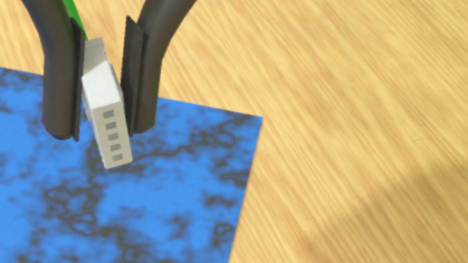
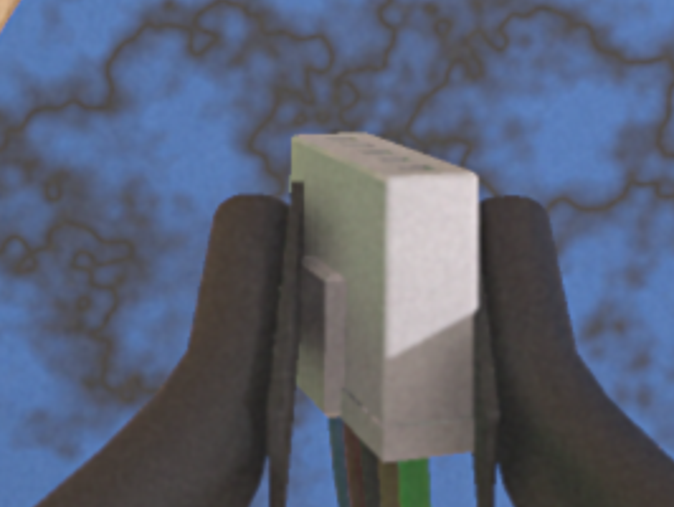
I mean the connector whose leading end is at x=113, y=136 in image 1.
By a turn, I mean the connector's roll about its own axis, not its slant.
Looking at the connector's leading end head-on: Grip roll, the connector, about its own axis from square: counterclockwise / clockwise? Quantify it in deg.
18° counterclockwise
